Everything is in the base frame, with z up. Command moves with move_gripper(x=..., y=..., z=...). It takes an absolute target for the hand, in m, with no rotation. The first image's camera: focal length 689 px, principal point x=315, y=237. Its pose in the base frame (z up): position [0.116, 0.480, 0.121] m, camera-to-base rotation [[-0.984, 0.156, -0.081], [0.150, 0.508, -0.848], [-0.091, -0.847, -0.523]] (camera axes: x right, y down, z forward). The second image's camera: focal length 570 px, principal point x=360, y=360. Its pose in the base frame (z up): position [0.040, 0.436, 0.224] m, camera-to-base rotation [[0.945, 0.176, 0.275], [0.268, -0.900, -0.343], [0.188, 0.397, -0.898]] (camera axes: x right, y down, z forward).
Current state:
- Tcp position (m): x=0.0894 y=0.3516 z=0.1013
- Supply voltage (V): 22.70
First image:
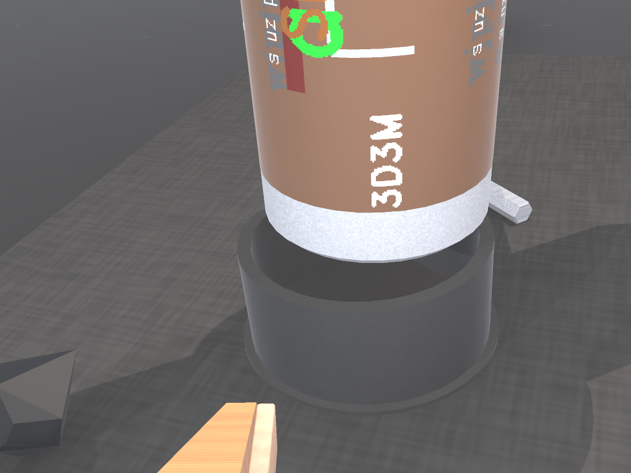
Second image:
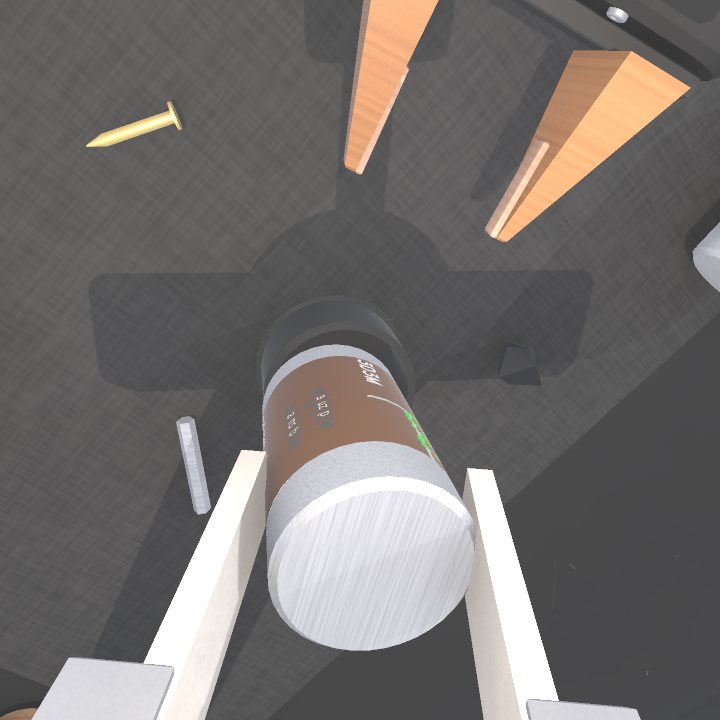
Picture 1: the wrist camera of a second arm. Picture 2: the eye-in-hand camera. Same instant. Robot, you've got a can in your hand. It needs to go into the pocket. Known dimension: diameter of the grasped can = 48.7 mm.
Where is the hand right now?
x=0.0894 y=0.3516 z=0.1013
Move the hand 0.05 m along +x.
move_gripper(x=0.1394, y=0.3516, z=0.1013)
